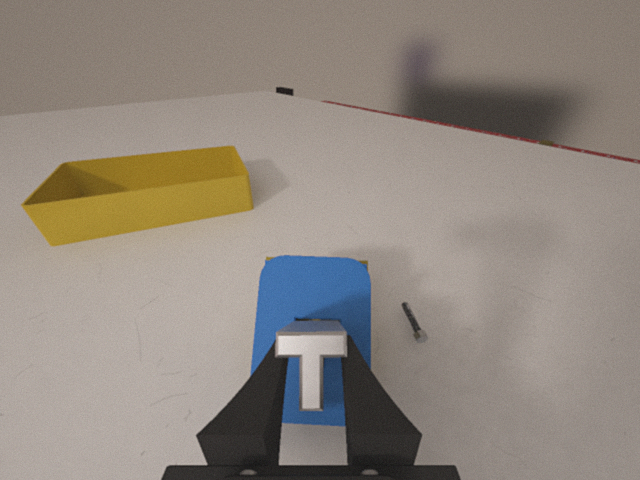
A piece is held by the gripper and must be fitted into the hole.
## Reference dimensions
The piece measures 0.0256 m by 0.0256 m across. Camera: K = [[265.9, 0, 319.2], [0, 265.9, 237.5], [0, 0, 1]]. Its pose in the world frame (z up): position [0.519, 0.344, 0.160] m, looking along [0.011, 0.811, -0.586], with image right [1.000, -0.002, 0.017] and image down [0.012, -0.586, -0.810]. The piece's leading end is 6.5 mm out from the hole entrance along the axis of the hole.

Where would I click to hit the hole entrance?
x=316, y=342
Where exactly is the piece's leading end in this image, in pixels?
x=316, y=343
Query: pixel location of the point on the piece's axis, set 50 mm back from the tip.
x=312, y=363
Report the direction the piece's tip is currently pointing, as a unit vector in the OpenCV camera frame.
[0.01, 0.23, 0.97]
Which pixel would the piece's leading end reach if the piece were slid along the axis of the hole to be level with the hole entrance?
x=316, y=342
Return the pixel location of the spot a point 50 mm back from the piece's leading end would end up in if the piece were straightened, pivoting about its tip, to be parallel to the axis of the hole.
x=312, y=363
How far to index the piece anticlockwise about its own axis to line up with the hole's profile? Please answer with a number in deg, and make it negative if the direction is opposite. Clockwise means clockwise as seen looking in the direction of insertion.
-3
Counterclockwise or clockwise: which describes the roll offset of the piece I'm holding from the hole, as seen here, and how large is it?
Counterclockwise, 3°.
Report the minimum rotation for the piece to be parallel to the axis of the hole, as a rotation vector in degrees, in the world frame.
[0, 0, 0]
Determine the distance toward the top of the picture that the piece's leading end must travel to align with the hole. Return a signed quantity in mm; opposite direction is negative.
0
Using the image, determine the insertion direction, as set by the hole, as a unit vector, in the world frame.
[0.03, 0.65, -0.76]
